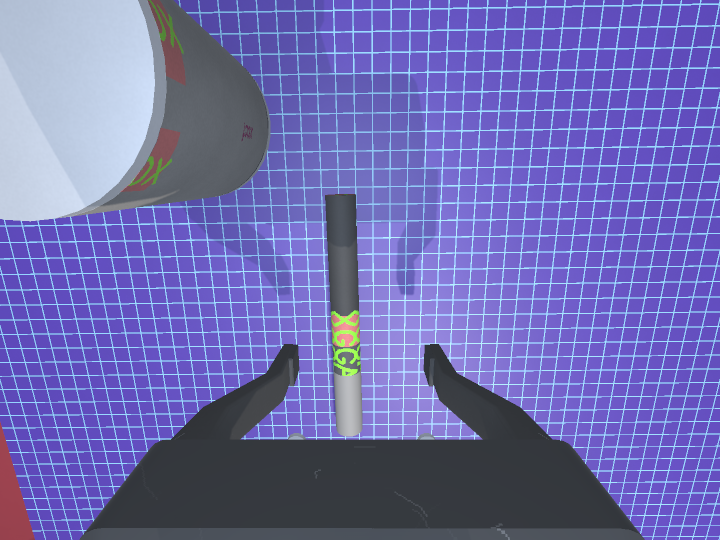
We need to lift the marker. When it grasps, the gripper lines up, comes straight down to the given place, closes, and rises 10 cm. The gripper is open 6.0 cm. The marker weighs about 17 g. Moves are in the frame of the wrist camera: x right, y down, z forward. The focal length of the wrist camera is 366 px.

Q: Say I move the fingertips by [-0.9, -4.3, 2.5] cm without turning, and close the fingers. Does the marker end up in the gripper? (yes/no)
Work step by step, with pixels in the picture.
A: Open fingertips: [289, 267] and [398, 267]
Their height above the table: 0.6 cm
Way in: clear.
The fingers overlap it by 1.0 cm from their tips.
Width at the pads: 1.5 cm
Once gripped, the pads press on it head-on.
Weight: about 17 g
Center of mass: [345, 321], 3.1 cm horizontally from the middle of where it's gripped
The pads can hold that.
Answer: yes

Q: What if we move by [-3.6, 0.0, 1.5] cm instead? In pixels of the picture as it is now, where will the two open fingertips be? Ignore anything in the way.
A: [234, 349] and [348, 349]

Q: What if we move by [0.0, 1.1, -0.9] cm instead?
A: [295, 386] and [427, 386]
